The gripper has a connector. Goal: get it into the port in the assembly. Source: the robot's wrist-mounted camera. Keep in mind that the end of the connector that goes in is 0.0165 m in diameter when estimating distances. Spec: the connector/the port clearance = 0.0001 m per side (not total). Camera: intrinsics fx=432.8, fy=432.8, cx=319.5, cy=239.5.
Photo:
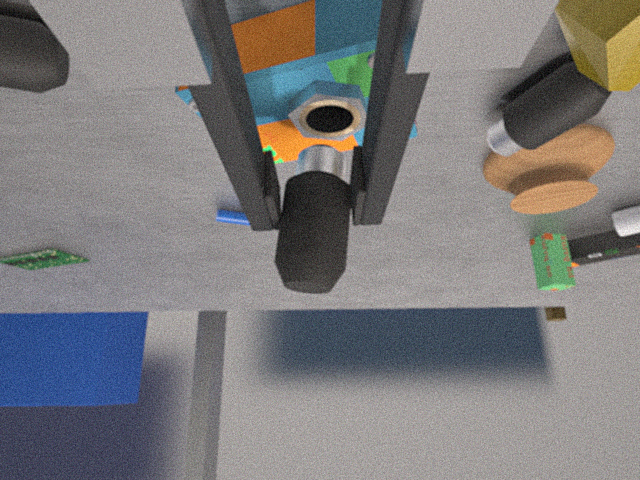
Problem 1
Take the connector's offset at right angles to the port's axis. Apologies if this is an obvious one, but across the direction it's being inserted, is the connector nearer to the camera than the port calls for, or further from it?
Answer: further
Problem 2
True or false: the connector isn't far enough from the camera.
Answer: False
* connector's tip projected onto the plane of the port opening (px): (322, 126)
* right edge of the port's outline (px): (353, 119)
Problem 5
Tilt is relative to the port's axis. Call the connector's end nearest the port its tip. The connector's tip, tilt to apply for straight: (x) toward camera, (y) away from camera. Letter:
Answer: x
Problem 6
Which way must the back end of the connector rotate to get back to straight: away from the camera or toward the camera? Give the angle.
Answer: Away from the camera, 2°
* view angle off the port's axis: 55 degrees
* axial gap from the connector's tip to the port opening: 11 mm
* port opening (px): (329, 119)
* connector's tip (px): (322, 153)
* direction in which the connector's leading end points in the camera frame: [0.10, -0.93, 0.35]
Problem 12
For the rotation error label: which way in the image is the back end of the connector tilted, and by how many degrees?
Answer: Left, 6°
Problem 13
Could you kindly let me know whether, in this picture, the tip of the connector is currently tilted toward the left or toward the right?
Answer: The tip is tilted toward the right.
